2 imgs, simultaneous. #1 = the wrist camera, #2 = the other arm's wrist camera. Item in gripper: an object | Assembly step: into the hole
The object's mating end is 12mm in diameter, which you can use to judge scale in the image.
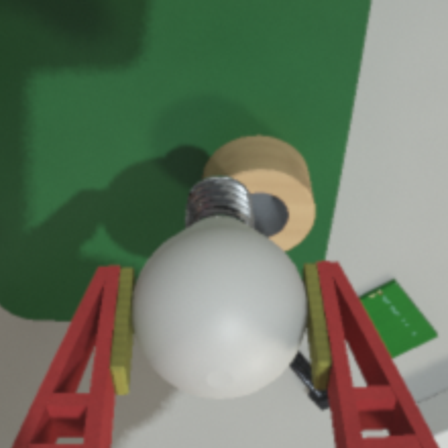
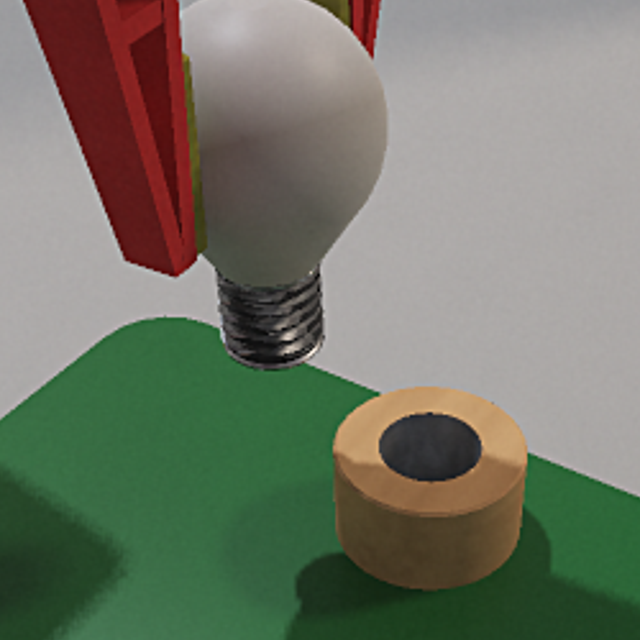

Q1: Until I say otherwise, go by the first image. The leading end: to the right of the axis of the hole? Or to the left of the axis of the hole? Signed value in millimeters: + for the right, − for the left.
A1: -7.5

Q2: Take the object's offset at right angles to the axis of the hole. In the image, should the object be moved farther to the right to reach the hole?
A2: Yes

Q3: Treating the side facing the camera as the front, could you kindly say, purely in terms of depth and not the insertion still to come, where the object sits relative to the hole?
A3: In front of it

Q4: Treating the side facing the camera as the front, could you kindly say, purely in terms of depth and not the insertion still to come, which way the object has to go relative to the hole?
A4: Toward the back

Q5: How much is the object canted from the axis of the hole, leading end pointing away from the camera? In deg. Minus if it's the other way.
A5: 0.1

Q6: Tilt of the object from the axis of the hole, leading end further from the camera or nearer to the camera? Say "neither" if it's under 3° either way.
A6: neither

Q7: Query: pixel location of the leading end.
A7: [219, 200]

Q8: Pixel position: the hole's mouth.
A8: [258, 216]

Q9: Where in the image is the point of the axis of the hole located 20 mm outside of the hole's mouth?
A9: [264, 282]

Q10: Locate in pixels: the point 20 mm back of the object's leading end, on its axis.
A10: [219, 277]

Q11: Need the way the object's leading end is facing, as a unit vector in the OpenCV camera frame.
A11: [0.00, -0.71, 0.71]

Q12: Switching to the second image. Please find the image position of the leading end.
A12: [273, 341]

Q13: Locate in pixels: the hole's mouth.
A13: [430, 446]

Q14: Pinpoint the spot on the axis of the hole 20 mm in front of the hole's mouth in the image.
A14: [435, 314]

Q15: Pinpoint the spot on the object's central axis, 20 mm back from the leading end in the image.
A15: [262, 191]

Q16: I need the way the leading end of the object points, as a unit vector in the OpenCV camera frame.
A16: [0.01, 0.72, 0.70]

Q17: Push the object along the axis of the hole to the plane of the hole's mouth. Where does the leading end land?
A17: [280, 442]

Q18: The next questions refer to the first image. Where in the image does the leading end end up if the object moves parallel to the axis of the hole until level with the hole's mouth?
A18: [218, 152]
